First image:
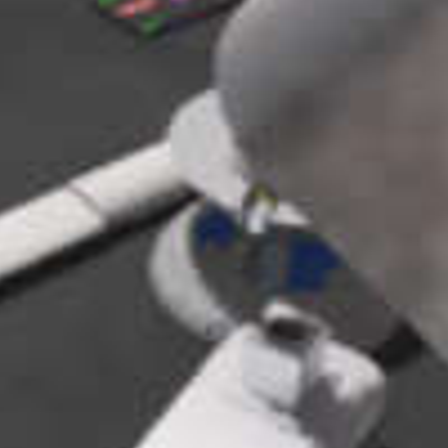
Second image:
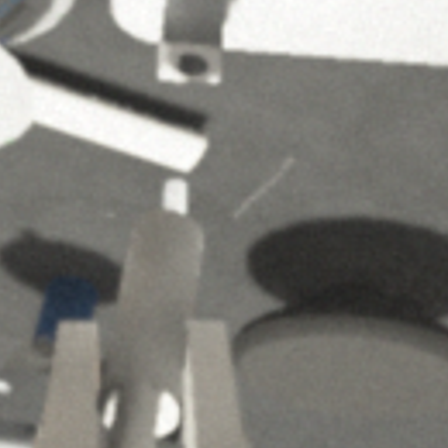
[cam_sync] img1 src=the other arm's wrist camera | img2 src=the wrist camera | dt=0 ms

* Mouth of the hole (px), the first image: (287, 329)
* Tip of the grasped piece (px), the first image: (252, 219)
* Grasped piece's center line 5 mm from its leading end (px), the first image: (264, 194)
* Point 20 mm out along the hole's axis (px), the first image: (299, 221)
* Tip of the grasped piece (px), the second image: (176, 191)
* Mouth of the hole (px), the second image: (189, 65)
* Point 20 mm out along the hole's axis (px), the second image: (178, 188)
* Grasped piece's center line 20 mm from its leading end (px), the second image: (156, 303)
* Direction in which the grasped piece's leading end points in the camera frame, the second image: [0.15, -0.59, 0.79]
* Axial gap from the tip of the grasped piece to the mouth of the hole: 17 mm
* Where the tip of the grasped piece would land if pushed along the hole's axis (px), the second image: (185, 92)
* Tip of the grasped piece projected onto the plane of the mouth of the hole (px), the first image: (244, 308)
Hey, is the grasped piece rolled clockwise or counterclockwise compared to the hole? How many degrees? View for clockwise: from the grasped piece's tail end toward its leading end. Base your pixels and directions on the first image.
Unclear from this view: somewhere between 14 degrees clockwise and 17 degrees counterclockwise. A closer look or another angle would help.
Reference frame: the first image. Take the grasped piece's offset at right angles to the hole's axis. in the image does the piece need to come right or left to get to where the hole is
right
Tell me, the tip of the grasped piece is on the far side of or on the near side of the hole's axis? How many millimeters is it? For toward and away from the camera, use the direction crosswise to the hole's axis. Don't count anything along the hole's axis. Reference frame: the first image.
Far side, 3 mm
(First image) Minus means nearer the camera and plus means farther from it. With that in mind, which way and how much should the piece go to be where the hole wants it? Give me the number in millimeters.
-3 mm
